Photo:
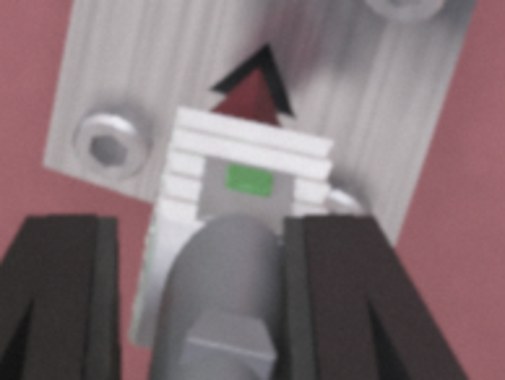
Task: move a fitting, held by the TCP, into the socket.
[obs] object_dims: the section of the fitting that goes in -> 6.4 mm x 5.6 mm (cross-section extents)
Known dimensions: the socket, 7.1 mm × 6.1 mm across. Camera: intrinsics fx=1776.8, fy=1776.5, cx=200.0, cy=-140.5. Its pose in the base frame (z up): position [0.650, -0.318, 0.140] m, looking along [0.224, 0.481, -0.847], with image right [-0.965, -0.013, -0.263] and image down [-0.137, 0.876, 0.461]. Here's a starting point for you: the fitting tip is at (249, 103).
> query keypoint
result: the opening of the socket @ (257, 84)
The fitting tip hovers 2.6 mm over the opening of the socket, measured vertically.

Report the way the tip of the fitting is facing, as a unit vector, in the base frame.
[0.16, -0.02, -0.99]
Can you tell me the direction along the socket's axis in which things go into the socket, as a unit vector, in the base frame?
[0.00, 0.00, -1.00]
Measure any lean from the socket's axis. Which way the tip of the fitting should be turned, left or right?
It should be turned to the right.
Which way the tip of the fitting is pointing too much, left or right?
It points too much to the left.
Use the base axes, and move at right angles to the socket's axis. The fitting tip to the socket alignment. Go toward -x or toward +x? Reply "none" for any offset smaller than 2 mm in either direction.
none
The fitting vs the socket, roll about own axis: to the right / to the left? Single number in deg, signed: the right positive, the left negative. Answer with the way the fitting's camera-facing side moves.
0
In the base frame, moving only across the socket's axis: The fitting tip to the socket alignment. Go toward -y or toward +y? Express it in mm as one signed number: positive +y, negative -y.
0.0
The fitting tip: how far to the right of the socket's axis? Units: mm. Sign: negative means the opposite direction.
0.0
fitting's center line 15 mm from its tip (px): (231, 236)
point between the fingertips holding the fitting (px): (200, 307)
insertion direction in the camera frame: [0.26, -0.46, 0.85]
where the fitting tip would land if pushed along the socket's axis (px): (257, 84)
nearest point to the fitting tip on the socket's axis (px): (249, 103)
